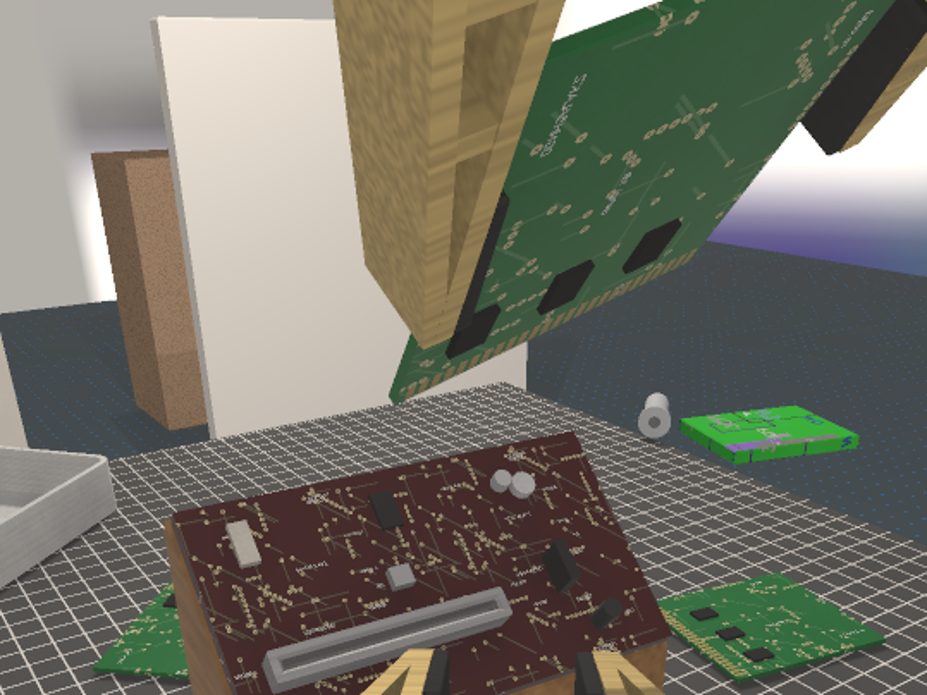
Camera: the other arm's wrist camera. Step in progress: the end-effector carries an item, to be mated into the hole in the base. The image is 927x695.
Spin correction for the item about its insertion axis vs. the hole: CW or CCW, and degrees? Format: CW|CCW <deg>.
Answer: CW 12
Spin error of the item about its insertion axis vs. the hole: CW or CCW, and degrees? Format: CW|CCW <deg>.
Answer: CCW 12
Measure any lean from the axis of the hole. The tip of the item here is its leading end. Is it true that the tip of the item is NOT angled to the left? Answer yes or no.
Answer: yes
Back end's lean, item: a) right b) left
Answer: b
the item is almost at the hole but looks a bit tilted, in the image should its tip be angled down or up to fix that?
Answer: its tip should be angled down.
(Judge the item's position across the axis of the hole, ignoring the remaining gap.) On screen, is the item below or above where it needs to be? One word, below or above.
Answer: above
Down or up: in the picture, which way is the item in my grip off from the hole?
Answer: up
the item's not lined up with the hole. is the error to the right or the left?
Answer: to the left
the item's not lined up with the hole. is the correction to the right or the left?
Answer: to the right
